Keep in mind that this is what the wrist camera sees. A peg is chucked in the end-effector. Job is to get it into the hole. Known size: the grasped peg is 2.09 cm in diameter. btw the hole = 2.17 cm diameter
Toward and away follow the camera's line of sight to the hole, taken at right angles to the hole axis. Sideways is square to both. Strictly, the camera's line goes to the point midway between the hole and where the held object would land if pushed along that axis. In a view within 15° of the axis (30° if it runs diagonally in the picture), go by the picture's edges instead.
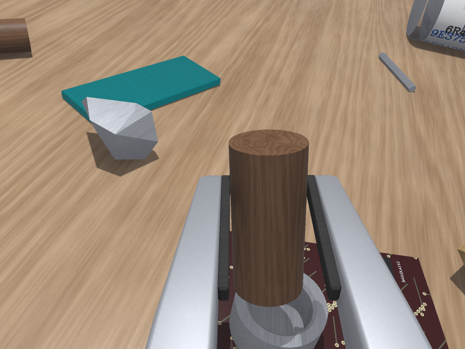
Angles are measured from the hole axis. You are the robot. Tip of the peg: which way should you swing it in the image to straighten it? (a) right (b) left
b
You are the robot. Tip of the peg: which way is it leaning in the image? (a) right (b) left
a
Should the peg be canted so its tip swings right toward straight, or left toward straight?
Left
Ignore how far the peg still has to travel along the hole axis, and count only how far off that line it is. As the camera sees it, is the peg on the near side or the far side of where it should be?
the near side
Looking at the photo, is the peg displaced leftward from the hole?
Yes
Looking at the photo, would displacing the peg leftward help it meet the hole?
No
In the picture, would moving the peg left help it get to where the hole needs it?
No
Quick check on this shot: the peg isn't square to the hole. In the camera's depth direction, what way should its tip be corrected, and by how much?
Away from the camera, 14°
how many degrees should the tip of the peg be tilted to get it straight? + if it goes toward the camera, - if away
-14°
